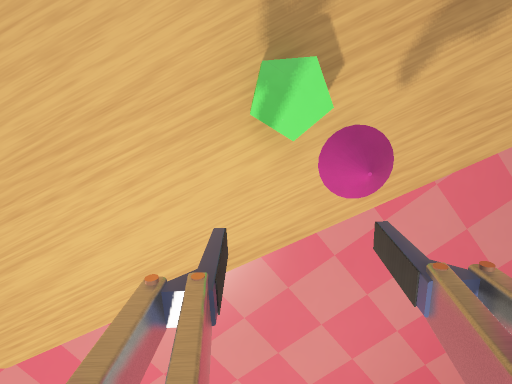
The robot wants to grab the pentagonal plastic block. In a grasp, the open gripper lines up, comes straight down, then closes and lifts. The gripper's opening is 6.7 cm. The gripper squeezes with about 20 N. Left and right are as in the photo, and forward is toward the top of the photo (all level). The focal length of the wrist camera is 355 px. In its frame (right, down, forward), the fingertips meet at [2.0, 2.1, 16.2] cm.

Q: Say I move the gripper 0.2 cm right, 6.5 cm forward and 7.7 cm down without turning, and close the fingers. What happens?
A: It's held firmly, and lifts cleanly.
